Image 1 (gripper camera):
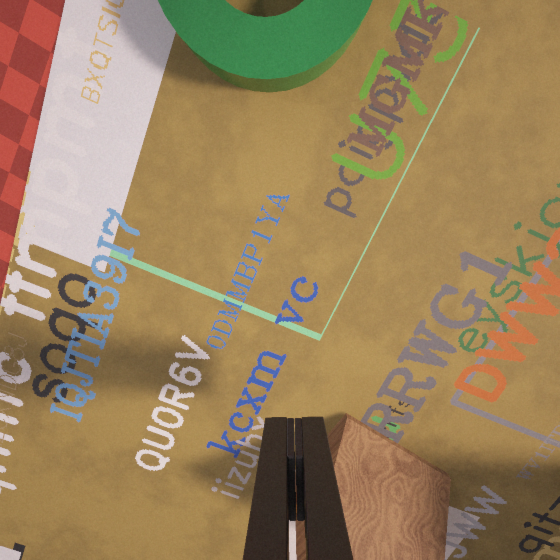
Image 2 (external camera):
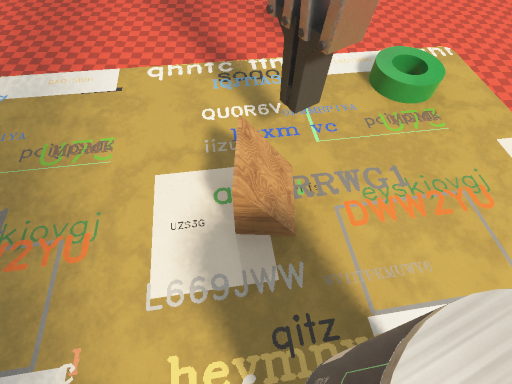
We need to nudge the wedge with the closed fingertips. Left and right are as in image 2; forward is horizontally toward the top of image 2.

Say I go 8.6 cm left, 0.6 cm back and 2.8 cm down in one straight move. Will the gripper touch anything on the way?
No.
